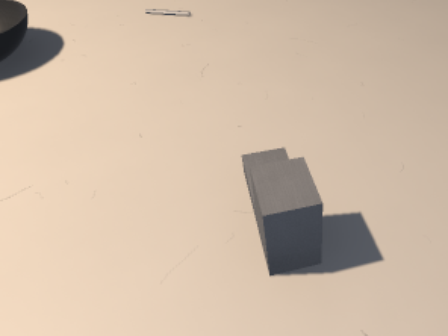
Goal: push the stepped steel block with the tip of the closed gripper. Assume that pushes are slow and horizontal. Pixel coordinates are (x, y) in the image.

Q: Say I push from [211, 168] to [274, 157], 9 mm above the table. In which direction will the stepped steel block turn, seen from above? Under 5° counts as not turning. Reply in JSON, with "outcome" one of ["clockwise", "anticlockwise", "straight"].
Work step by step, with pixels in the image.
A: In the image, it goes mostly right.
The center of mass is at [281, 205]. Projected to the push's height, it's at [282, 216].
The push's line passes above the center of mass.
Pushing right, above the center of mass, turns it clockwise.
Answer: {"outcome": "clockwise"}
